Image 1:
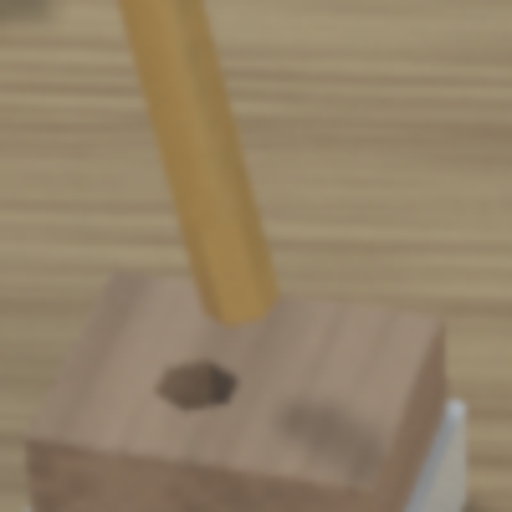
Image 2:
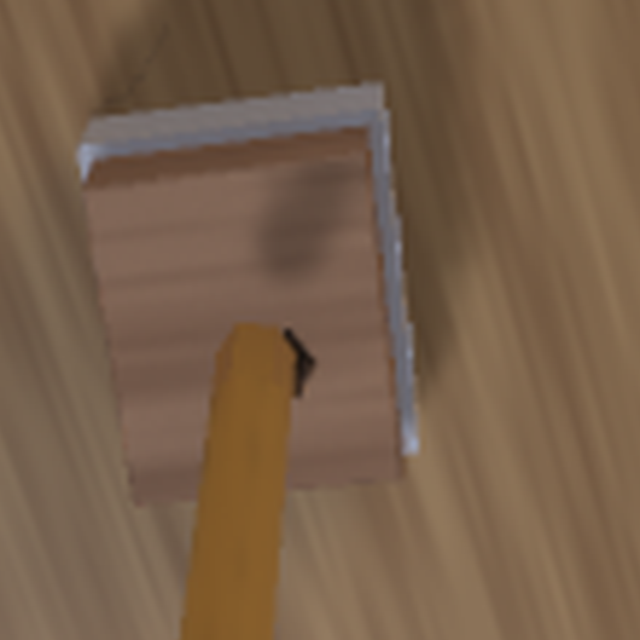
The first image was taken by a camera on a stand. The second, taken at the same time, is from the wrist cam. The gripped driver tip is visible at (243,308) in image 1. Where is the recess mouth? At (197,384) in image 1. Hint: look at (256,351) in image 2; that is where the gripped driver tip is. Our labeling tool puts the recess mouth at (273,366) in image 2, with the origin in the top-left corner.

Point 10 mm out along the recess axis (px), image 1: (191,291)
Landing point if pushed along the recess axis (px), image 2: (261,321)
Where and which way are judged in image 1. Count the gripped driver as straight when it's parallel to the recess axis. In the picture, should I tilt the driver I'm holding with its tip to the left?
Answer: Yes
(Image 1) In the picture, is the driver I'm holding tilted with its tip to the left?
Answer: No
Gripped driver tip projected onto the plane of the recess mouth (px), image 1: (247,387)
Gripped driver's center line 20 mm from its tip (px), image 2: (243,473)
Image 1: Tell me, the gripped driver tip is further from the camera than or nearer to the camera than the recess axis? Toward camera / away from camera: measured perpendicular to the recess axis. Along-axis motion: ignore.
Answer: Nearer
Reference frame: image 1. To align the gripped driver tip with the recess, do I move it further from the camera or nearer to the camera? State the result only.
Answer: Further
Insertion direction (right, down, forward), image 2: [0.10, -0.43, 0.90]
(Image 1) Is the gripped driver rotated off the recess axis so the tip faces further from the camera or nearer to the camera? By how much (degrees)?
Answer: Nearer, 5°
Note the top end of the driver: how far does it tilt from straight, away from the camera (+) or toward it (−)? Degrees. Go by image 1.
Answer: 5°
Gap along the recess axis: 8.5 mm
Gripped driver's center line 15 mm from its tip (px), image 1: (202,158)
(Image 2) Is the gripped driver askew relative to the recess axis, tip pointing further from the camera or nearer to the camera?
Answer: Nearer
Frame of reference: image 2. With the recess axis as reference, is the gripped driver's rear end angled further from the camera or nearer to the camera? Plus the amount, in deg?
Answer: Further, 11°
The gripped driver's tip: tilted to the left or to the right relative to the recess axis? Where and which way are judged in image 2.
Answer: Left
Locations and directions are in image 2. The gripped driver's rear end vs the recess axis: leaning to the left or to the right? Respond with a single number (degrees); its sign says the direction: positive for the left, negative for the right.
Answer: -2
